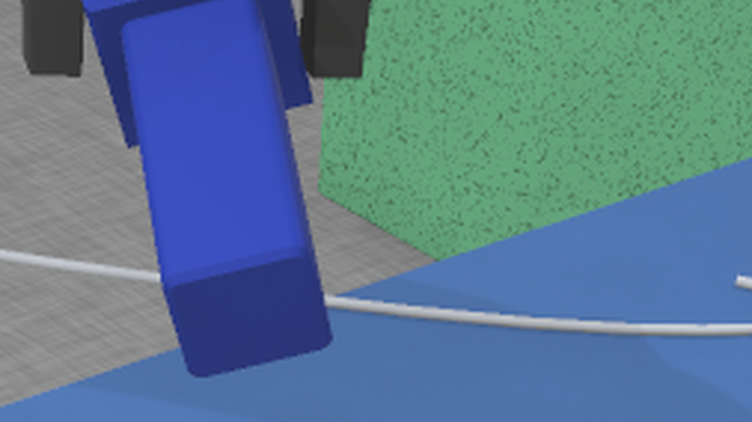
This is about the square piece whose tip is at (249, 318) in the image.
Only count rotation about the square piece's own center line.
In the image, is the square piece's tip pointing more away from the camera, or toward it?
Toward

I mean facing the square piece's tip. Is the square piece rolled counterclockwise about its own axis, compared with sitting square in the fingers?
Yes

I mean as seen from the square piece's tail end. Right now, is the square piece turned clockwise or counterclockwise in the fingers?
Clockwise

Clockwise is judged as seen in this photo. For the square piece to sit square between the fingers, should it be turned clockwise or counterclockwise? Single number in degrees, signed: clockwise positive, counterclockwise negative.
19
